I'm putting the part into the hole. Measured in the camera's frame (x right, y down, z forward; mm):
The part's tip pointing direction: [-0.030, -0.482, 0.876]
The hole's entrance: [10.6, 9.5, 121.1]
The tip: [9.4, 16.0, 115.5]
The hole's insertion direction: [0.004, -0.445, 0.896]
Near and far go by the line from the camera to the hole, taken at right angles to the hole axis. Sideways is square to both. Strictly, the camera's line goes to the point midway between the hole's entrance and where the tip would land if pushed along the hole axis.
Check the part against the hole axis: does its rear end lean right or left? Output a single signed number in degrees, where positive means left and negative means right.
-2
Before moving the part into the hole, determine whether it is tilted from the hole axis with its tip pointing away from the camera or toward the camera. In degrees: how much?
3 degrees toward
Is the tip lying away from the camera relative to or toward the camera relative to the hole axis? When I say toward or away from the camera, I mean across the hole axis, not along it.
Away
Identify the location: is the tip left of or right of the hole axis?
Left
